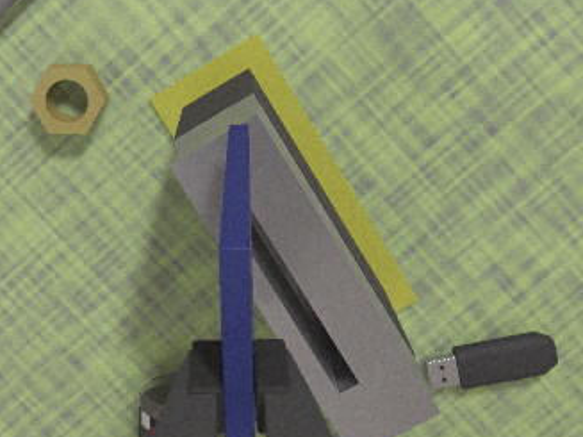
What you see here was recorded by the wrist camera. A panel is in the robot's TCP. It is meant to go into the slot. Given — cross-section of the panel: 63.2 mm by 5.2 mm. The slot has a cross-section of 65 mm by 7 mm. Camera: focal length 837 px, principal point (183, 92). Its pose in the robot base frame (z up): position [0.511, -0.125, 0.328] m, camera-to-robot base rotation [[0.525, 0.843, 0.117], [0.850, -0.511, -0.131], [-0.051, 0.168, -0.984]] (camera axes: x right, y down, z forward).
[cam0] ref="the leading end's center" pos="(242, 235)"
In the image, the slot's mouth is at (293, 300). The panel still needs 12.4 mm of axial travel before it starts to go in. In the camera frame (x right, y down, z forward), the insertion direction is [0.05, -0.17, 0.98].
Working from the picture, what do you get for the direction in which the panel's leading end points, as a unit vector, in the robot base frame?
[-0.03, 0.05, -1.00]
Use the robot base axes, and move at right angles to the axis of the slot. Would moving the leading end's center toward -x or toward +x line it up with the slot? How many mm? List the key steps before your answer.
Move to the right ≈ 12.1 mm, along [0.40, 0.92, 0.00]
Move further from the camera ≈ 25.8 mm, along [0.92, -0.40, 0.00]
x: 12.1 × 0.4 + 25.8 × 0.92 = 28.6 mm
Answer: +x, 28.6 mm
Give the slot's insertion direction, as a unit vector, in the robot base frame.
[0.00, 0.00, -1.00]
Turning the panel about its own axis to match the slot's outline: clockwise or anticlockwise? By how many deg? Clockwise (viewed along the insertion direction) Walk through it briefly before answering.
Across its leading end, its midline runs from (232, 235) to (251, 235)
Matched to the slot, that would run from (233, 240) to (250, 231)
So it's rolled about 29° clockwise
Answer: Anticlockwise, 29 degrees
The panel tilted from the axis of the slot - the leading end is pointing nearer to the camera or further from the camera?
Nearer
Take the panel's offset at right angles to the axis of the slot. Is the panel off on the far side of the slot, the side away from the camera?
No
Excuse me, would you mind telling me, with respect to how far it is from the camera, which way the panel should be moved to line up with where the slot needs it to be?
Farther from the camera
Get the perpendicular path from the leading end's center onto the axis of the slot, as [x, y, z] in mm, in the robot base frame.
[28.5, 0.8, 0.0]
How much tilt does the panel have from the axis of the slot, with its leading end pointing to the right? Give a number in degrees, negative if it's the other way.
2
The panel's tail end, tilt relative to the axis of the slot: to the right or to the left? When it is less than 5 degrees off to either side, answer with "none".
none
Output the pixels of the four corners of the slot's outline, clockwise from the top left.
(226, 214), (246, 202), (359, 383), (338, 394)
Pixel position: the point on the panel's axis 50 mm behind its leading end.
(240, 323)
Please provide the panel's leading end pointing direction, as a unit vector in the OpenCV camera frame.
[0.07, -0.21, 0.97]
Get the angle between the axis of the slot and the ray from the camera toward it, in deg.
24 degrees
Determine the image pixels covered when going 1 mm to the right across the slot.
3.4
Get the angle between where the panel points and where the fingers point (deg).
3 degrees
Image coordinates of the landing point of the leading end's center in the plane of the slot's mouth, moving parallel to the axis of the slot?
(241, 221)
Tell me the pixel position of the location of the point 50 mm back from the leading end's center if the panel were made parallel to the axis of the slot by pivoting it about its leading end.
(246, 313)
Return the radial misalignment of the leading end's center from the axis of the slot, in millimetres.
28.5 mm
